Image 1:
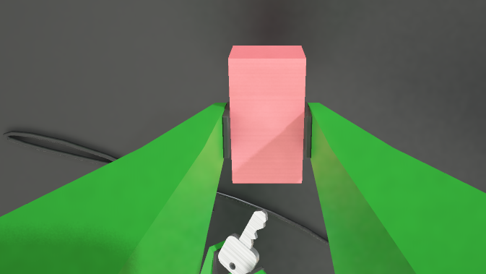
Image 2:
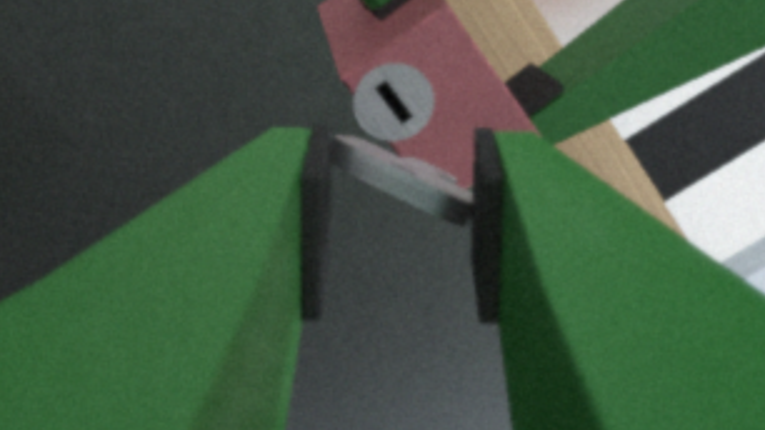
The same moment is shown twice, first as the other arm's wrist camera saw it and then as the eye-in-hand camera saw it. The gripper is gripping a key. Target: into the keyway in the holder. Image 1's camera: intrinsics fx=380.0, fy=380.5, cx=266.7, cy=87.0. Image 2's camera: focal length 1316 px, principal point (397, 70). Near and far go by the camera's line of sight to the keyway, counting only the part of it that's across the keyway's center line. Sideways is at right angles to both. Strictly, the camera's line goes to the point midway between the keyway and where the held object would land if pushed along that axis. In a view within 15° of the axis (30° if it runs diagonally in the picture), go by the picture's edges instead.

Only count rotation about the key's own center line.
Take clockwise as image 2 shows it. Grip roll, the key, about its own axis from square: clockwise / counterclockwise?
Clockwise
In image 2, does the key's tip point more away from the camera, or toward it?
Away
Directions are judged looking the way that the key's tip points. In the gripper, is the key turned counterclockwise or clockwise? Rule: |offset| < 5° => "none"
Clockwise
